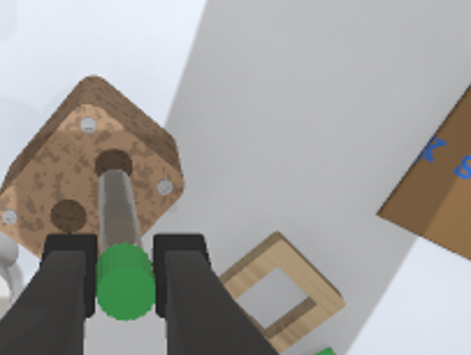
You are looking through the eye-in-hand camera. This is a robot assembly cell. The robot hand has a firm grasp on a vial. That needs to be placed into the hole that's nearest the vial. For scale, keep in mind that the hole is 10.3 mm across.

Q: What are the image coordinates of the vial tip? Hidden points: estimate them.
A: (114, 183)
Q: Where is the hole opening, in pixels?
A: (113, 166)
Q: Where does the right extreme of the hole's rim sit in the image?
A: (132, 167)
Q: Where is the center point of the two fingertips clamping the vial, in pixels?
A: (125, 249)
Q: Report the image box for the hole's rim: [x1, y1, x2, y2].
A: [94, 148, 132, 184]
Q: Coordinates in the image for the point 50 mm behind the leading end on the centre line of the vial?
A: (123, 269)
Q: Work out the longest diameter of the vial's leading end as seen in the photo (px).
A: 29 px
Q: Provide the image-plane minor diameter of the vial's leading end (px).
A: 28 px
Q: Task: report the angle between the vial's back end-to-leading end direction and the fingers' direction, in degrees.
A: 5°
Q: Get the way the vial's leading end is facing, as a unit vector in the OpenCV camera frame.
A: [-0.05, -0.37, 0.93]
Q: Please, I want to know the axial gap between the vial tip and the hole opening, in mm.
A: 14 mm
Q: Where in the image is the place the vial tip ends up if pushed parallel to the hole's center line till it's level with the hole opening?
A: (115, 163)
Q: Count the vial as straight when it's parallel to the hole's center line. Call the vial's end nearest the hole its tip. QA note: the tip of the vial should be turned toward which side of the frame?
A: Right
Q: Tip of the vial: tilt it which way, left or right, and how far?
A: 3° to the right
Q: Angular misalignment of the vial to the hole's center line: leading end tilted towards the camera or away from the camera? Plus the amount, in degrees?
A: Away, 5°
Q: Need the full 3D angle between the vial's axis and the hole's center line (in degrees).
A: 5°
